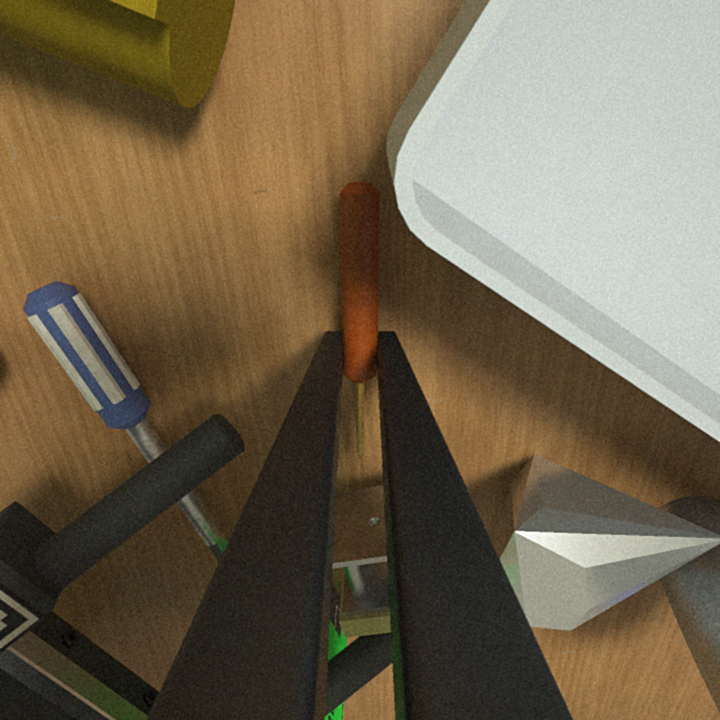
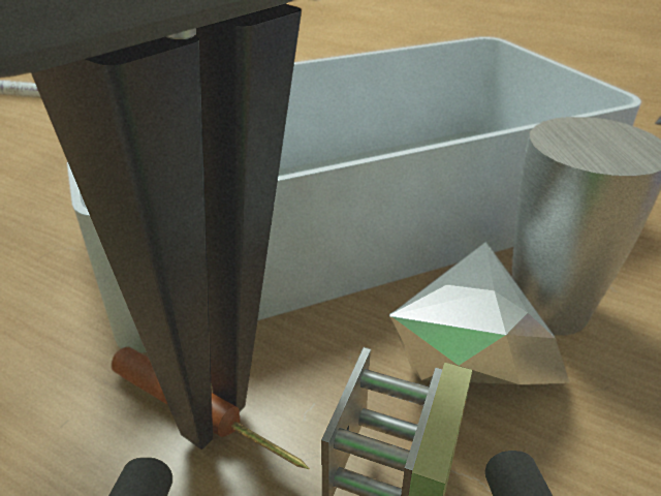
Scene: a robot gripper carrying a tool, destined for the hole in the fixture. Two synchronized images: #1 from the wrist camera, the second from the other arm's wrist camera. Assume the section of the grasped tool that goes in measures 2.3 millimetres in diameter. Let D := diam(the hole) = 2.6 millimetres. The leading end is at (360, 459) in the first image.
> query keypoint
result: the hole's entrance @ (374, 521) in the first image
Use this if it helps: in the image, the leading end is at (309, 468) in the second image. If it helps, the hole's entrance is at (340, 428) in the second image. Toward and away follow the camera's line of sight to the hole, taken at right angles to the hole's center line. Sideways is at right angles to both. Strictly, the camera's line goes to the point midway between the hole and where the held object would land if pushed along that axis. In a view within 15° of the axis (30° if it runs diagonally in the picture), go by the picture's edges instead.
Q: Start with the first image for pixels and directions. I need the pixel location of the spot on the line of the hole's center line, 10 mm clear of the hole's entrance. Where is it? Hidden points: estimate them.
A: (366, 495)

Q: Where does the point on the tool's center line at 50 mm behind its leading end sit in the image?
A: (359, 306)

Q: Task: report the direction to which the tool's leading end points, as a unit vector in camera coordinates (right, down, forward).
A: [0.00, 0.91, 0.42]

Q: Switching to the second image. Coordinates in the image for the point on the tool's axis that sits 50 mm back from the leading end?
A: (182, 394)

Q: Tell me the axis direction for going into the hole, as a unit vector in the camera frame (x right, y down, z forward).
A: [0.93, 0.21, -0.29]

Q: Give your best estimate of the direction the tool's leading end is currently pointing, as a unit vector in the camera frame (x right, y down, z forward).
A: [0.83, 0.29, -0.47]

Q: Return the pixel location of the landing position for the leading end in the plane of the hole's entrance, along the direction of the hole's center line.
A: (336, 478)

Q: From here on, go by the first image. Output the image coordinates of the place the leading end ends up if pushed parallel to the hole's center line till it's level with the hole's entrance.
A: (365, 479)

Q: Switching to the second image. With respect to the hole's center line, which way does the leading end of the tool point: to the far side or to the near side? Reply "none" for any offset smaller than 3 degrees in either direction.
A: Near side

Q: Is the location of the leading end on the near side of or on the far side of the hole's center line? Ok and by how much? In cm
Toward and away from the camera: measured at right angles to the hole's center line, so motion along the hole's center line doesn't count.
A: Far side, 1.41 cm

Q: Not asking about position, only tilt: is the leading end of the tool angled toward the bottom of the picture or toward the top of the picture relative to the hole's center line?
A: Down

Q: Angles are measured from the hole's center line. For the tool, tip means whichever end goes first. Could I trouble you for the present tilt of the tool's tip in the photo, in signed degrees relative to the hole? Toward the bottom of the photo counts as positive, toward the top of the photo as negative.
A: +9°
